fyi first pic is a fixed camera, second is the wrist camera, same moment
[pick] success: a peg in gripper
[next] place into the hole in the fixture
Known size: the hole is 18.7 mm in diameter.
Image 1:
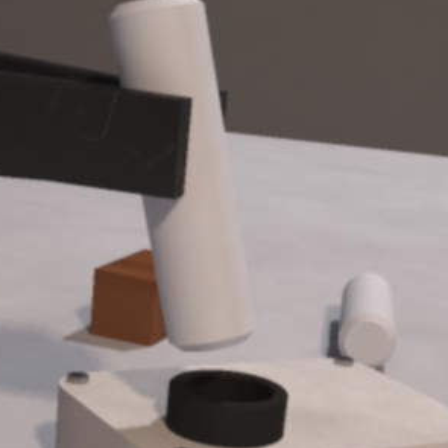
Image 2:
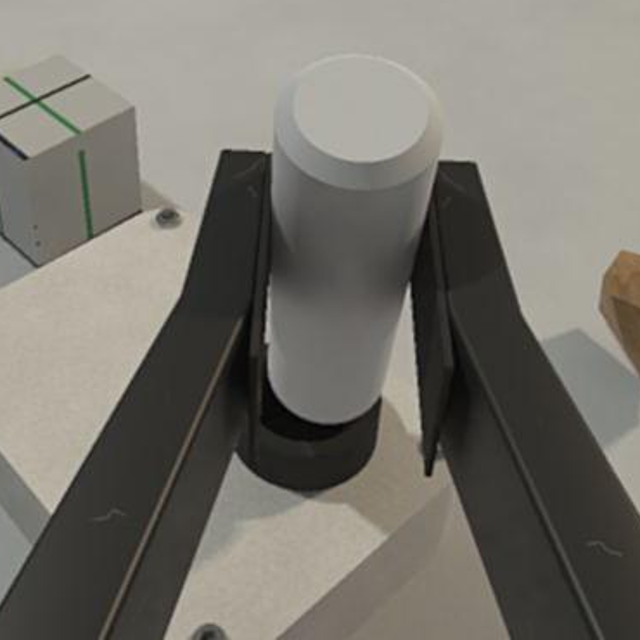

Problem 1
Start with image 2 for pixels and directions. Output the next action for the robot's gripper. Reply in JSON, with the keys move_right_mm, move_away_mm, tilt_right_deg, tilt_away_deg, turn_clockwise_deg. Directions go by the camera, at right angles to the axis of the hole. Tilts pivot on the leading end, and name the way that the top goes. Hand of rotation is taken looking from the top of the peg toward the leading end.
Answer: {"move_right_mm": -3.1, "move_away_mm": 3.3, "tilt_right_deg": -1, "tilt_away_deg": 16, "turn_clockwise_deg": 0}
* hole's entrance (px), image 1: [229, 387]
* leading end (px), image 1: [213, 343]
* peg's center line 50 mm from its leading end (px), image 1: [169, 87]
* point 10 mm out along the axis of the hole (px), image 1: [234, 340]
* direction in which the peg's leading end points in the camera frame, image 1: [0.15, 0.94, 0.31]
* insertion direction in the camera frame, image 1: [-0.12, 0.92, 0.36]
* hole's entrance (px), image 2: [305, 392]
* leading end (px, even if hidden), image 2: [326, 371]
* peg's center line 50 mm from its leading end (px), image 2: [349, 191]
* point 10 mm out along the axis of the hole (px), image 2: [308, 350]
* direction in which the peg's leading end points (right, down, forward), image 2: [0.00, 0.61, 0.79]
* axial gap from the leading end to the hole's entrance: 9 mm
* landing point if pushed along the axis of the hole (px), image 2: [323, 410]
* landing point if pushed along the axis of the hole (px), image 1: [209, 387]
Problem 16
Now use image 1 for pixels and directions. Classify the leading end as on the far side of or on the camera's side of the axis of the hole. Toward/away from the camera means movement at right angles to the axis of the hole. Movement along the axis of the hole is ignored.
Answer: camera's side
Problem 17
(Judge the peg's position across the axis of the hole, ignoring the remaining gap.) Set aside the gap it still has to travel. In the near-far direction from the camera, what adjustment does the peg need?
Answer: Move it farther from the camera.
